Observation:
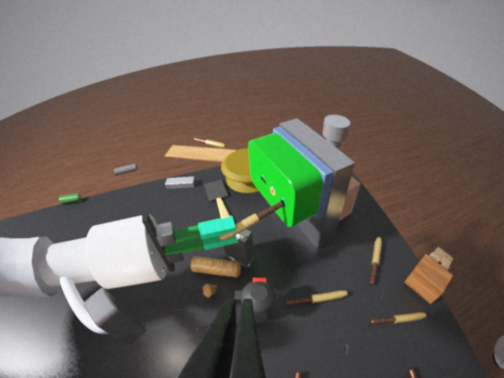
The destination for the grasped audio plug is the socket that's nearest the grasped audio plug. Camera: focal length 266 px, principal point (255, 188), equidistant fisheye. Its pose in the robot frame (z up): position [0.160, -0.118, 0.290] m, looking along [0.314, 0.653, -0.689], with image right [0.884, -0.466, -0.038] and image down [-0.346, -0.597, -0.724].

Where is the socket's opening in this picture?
(282, 203)
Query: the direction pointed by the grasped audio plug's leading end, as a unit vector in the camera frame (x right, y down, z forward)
[0.86, -0.46, 0.19]
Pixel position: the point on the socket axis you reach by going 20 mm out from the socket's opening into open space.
(265, 210)
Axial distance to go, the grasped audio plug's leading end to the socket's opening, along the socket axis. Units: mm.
0.5 mm
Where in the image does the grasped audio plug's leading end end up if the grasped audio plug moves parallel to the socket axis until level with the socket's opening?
(282, 203)
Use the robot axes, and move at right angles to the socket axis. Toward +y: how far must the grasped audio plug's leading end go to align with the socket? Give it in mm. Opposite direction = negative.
0.0
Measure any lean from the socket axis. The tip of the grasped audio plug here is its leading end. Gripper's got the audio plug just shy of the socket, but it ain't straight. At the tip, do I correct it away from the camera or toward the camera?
Away
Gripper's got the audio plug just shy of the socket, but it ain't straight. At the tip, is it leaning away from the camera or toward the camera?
Toward
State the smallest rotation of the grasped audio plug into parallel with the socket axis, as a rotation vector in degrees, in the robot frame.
[0, 10, 0]
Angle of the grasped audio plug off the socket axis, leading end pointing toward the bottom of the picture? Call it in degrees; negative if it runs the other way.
-6
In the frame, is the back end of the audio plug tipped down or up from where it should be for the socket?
down
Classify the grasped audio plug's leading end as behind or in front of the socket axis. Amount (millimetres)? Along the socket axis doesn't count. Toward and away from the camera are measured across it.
Unclear from this view: probably between 8.0 mm in front and 4.0 mm behind. I'd look again from closer, or from another side.
